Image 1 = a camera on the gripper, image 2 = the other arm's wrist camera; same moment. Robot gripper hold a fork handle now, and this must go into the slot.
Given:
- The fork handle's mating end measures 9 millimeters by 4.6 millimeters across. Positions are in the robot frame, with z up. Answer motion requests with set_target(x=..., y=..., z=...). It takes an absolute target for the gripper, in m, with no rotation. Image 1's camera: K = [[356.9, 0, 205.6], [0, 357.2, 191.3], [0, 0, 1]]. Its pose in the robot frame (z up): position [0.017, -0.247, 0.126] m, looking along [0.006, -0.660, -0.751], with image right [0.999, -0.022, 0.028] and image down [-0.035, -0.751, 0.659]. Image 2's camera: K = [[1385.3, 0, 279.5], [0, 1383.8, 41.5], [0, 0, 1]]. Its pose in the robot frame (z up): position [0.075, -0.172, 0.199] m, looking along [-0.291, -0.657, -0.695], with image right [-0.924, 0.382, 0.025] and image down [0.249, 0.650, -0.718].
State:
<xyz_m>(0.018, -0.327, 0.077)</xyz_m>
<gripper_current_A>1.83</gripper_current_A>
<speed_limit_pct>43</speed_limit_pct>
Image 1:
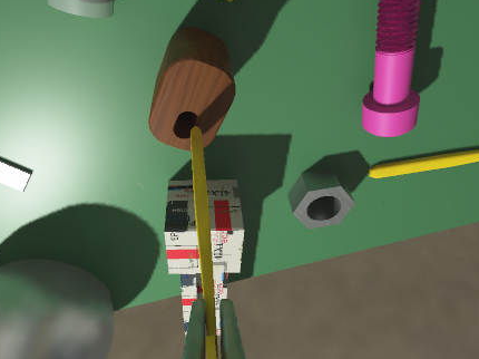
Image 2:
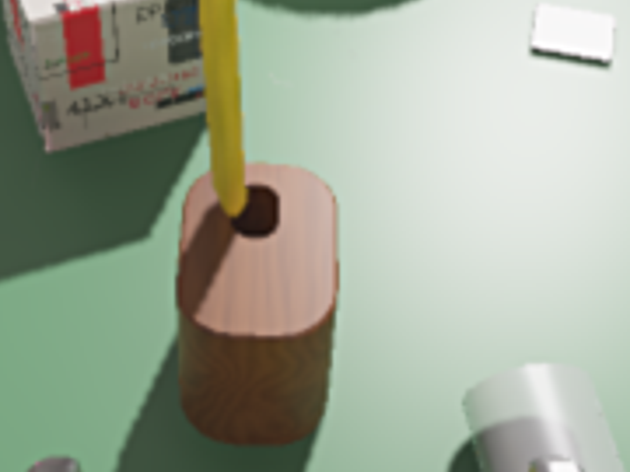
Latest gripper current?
1.83 A

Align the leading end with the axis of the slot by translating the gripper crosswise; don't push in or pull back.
set_target(x=0.014, y=-0.324, z=0.077)

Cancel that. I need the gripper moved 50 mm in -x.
set_target(x=-0.032, y=-0.327, z=0.077)
